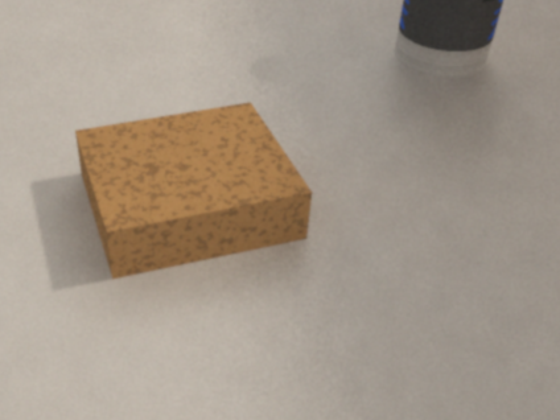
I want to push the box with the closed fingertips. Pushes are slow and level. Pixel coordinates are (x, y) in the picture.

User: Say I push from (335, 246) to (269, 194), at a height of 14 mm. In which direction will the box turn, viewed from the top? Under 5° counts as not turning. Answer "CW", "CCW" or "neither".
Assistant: CCW
